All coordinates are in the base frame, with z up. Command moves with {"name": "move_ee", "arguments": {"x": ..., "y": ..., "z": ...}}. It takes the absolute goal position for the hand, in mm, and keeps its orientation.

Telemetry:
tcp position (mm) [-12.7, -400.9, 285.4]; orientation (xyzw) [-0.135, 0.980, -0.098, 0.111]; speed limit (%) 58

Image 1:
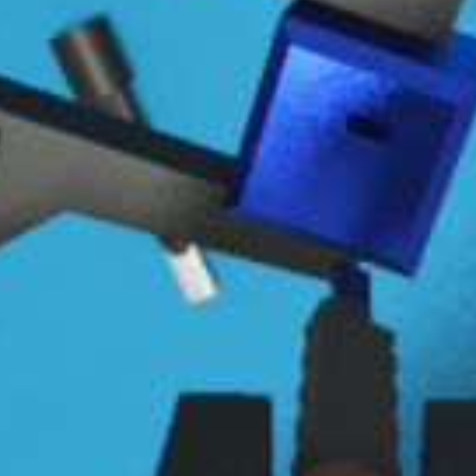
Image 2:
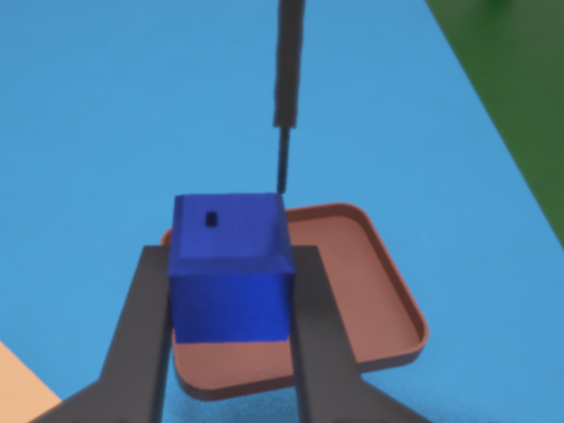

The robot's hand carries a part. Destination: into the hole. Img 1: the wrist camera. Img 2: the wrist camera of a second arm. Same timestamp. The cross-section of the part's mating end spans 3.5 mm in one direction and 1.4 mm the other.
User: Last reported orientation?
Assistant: [-0.135, 0.980, -0.098, 0.111]

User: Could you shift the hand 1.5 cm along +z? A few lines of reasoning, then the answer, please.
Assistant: Now at [-12.7, -400.9, 285.4]
Move by [0.0, 0.0, 15.0]
x: -12.7 + 0.0 = -12.7
y: -400.9 + 0.0 = -400.9
z: 285.4 + 15.0 = 300.4
Final answer: {"name": "move_ee", "arguments": {"x": -12.7, "y": -400.9, "z": 300.4}}
